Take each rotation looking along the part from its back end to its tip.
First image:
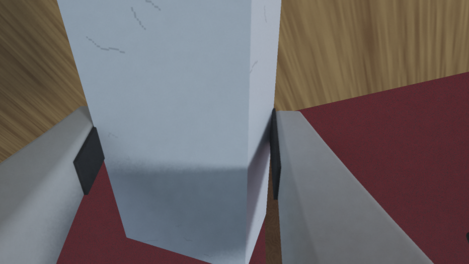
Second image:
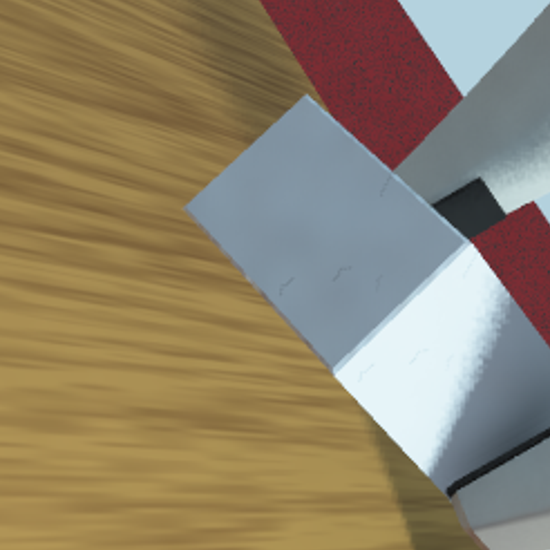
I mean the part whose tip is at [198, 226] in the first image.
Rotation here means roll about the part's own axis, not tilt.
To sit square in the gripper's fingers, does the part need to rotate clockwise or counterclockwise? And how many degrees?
17° counterclockwise
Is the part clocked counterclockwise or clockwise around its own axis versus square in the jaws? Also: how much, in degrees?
17° clockwise
